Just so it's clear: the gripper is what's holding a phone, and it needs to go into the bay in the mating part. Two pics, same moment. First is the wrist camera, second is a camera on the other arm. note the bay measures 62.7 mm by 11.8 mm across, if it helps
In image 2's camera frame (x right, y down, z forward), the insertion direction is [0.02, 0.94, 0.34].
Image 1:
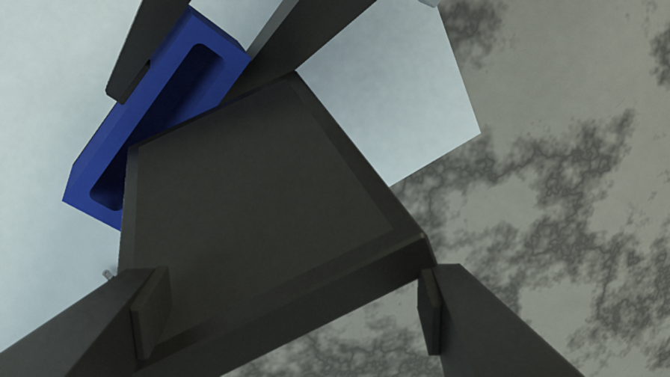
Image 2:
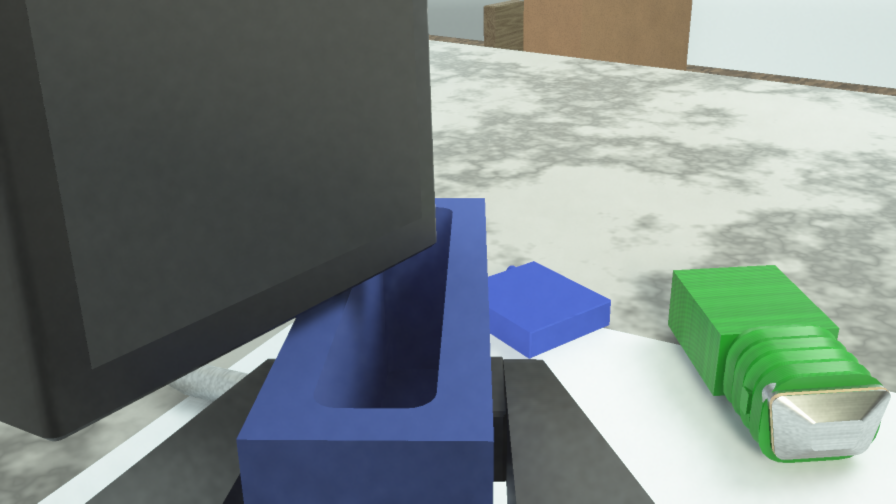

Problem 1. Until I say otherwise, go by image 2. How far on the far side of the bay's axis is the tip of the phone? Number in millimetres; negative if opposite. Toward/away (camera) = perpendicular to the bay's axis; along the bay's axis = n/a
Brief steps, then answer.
Image 2: tip at (269, 312), bay at (400, 279)
Image 1: tip at (217, 119), bay at (156, 129)
Let g be the gap along the axis, d the offset away from image 2's camera, and s the offset to the right in image 2
s ≈ -15.8 mm
In image 2 it looks -3.0 mm out along the axis: 0.93 g + 0.38 d + 0.03 s = -3.0
In image 1 it looks -2.8 mm out along the axis: 0.3 g + 0.86 d - 0.42 s = -2.8
Solving: g = 2.1 mm, d = -11.7 mm
=> -11.7
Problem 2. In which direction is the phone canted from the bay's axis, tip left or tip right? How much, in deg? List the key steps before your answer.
Tip at (269, 312)
30 mm back along its center line: (239, 35)
If it were straight, that would be at (241, 36)
The difference has a component of 3.2 px left
At about 10.22 px/mm, that's 3.2 / 10.22 = 0.3 mm
Its back end leans asin(0.3 / 30) = 1° that way, so its tip points right
=> 1° right
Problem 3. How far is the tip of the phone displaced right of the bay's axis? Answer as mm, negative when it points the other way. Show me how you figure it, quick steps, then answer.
Tip at (269, 312), bay at (400, 279)
Gap along the axis ≈ 2.0 mm
Pushed straight in, it lands at (270, 328)
Its miss has a component of 132.4 px left
Scale that way ≈ 8.36 px/mm
Offset = 132.4 / 8.36 = 15.8 mm
=> -15.8
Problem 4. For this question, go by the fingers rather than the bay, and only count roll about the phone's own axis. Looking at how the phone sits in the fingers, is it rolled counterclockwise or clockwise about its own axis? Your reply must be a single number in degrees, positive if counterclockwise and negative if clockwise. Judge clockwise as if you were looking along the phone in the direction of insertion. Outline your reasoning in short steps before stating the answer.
Across its tip, its midline runs from (243, 306) to (295, 317)
Square in the fingers, that would run from (253, 303) to (285, 321)
So it's rolled about 20° counterclockwise
=> 20
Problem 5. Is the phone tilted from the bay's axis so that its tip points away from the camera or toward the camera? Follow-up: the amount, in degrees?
3° toward
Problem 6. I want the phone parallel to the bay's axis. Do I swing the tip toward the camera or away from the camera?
Away
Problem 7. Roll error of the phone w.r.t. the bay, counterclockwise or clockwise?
Clockwise
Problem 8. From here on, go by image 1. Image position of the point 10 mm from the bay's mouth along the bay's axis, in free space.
(157, 139)
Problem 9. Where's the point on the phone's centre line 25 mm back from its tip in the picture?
(226, 147)
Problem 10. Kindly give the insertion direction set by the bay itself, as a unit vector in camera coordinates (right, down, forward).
[-0.27, -0.38, 0.88]
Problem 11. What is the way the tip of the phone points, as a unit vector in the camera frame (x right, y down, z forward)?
[-0.26, -0.42, 0.87]
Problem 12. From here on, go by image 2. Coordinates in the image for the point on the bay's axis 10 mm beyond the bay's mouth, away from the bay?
(398, 205)
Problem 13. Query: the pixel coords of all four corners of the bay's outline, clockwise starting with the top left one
(381, 207), (453, 207), (435, 408), (308, 408)
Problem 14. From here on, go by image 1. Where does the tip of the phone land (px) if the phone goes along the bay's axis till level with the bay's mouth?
(217, 117)
